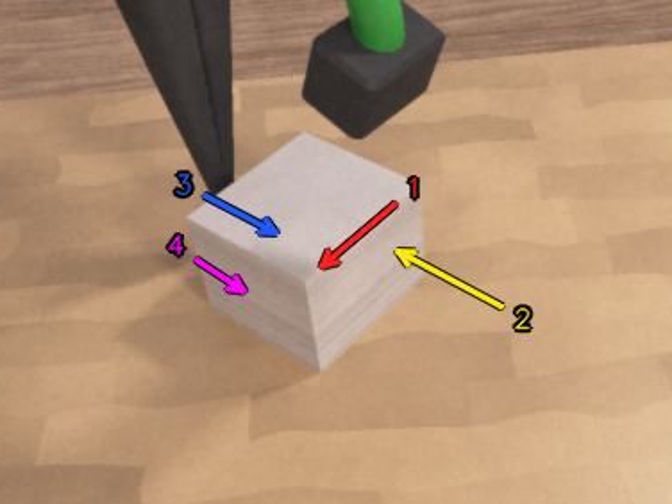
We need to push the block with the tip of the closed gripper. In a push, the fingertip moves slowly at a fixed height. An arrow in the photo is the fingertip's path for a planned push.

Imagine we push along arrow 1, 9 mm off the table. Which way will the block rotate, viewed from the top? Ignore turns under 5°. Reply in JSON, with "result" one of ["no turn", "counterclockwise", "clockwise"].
{"result": "no turn"}
